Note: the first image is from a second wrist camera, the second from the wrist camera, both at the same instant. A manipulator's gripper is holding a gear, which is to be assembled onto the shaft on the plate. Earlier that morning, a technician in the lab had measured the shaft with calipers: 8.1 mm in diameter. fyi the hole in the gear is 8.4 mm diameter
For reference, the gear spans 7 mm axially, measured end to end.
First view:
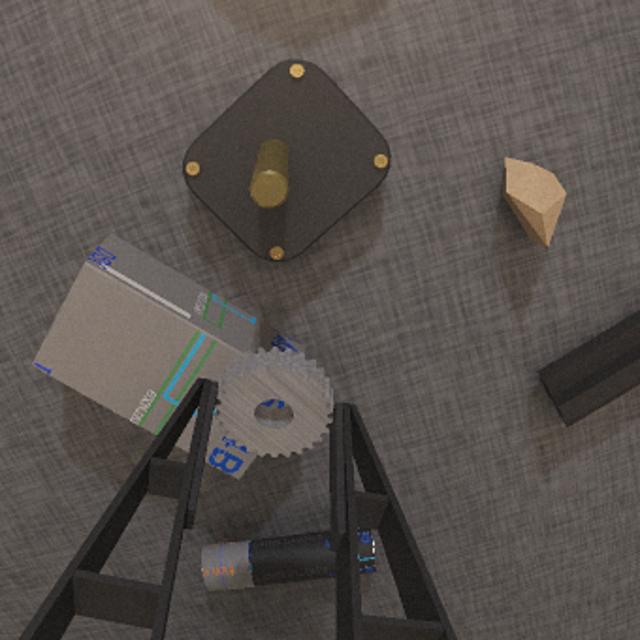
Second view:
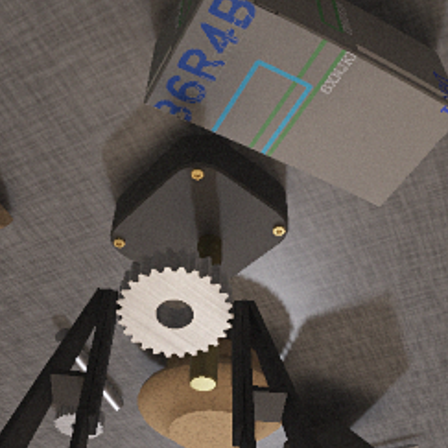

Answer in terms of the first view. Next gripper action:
Swing the gear's tail end 11° toward the viewer, pivoting on its leading end. Shift the gear 3.6 mm to the left and 44.6 mm toward the viewer. Then guide it straight on.
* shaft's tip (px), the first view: (269, 190)
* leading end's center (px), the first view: (275, 393)
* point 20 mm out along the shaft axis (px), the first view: (266, 211)
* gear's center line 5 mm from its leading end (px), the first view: (274, 408)
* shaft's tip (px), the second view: (202, 384)
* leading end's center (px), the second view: (176, 294)
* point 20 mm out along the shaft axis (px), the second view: (199, 446)
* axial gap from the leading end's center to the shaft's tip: 5.0 mm
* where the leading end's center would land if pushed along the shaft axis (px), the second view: (177, 278)
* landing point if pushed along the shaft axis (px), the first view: (275, 383)
